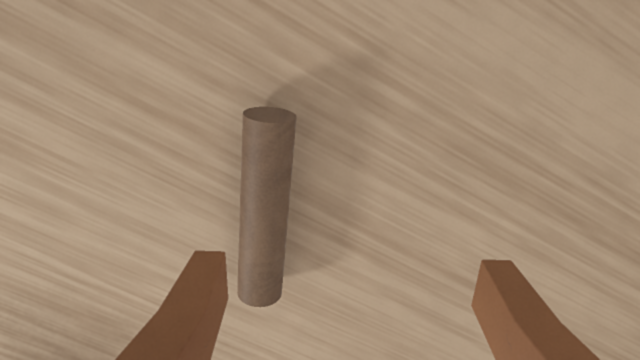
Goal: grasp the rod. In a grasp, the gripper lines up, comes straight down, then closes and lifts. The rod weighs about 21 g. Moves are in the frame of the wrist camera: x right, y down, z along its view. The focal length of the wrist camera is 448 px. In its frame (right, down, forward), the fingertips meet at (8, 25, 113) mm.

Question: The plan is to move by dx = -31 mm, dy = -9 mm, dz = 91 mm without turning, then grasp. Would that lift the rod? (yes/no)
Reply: yes

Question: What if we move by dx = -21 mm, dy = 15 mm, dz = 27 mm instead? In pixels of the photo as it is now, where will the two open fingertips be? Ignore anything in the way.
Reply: (178, 306) and (380, 312)

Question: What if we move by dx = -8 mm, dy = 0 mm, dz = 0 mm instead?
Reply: (196, 276) and (446, 283)
